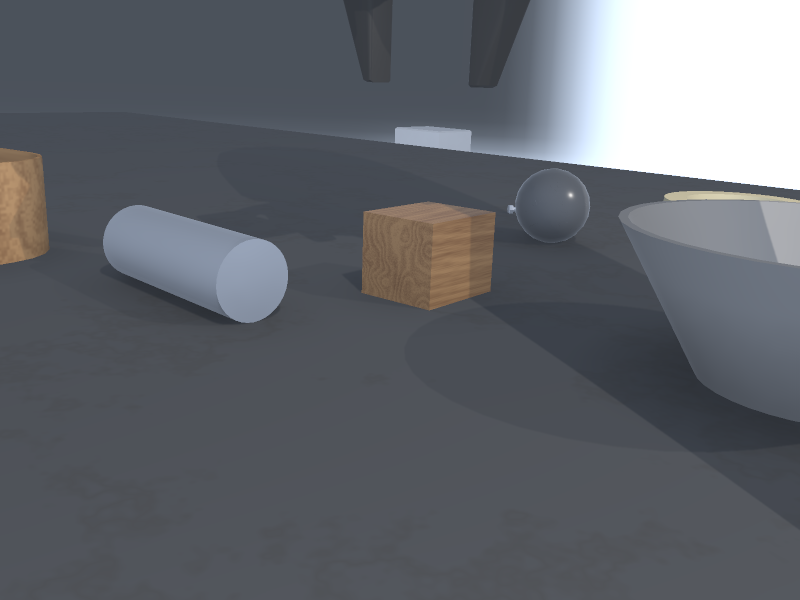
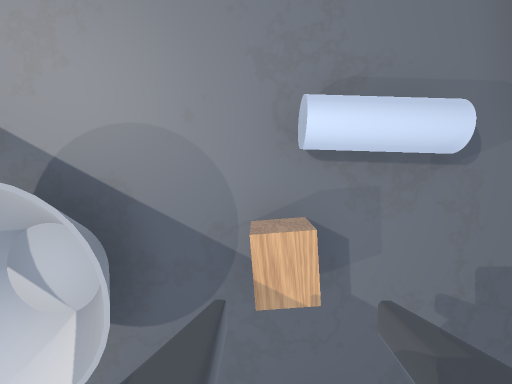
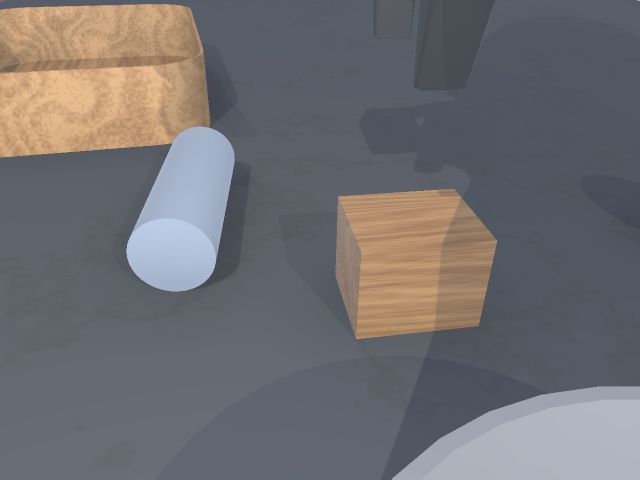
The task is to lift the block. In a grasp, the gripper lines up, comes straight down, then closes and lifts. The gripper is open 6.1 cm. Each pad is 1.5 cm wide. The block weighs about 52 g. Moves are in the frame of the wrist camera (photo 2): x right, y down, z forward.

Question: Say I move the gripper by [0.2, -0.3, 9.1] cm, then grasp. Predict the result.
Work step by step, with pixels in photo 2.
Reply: Open fingertips: [243, 254] and [323, 254]
Their height above the table: 1.0 cm
Way in: clear.
The fingers overlap it by 3.0 cm from their tips.
Width at the pads: 4.3 cm
Once gripped, the pads press on it about 5° from head-on.
Weight: about 52 g
Center of mass: [282, 259], 0.0 cm horizontally from the middle of where it's gripped
The pads can hold that.
Answer: It's held firmly, and lifts cleanly.

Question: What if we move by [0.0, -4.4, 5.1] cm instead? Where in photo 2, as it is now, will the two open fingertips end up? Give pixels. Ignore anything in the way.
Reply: [236, 202] and [337, 202]

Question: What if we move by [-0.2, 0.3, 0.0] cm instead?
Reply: [221, 322] and [371, 323]

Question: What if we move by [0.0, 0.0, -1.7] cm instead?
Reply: [221, 339] and [401, 340]
